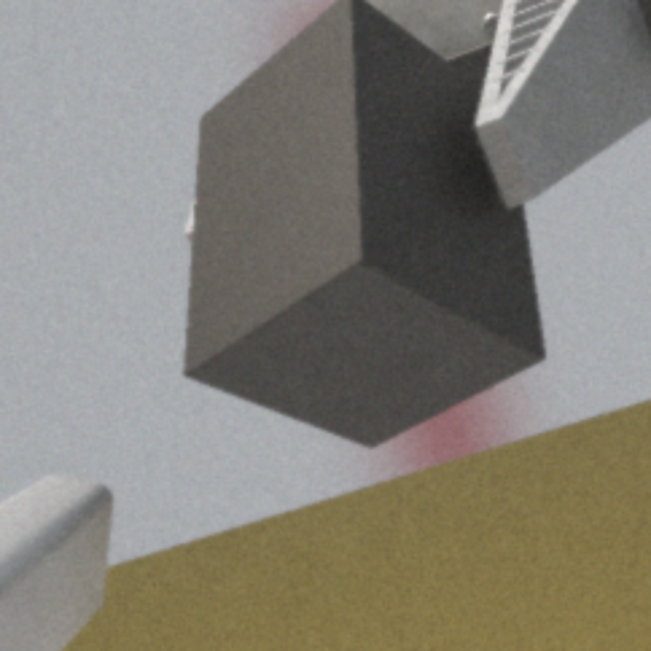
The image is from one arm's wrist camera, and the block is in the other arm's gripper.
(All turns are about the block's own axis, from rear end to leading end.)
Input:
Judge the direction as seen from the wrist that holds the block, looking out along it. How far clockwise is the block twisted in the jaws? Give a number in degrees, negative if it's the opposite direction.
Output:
+20

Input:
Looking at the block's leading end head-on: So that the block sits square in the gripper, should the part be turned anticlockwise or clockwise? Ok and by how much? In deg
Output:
Clockwise, 20°

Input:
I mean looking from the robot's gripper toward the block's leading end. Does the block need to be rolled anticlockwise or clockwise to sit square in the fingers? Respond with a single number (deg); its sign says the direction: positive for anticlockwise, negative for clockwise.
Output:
+20

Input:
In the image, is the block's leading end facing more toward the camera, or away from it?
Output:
Toward
